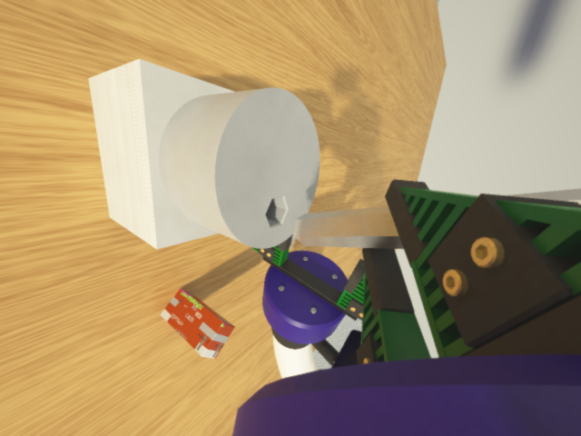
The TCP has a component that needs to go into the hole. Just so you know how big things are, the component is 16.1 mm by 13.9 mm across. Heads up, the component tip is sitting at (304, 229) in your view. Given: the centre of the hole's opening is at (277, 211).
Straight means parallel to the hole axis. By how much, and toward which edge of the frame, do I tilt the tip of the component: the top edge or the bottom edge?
15° toward the top edge
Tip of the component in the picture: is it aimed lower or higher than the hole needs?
lower
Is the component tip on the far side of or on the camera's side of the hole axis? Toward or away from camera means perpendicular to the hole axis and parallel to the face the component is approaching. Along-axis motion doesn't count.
camera's side
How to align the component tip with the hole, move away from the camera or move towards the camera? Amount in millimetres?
away, 2 mm
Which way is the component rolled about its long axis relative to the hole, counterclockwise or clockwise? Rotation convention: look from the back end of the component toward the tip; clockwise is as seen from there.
counterclockwise
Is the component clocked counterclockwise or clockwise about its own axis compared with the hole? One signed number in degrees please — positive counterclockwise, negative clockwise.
12
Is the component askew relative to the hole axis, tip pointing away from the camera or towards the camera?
away
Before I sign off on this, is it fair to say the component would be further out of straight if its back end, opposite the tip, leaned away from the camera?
No
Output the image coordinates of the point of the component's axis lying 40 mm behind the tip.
(386, 227)
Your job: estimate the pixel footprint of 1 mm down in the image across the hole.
1.8
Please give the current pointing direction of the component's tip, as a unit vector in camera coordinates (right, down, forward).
[-0.74, 0.05, 0.67]
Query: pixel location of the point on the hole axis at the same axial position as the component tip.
(308, 220)
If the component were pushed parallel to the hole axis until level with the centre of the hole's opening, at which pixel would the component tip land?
(272, 219)
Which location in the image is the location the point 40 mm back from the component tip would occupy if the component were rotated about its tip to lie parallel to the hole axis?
(387, 256)
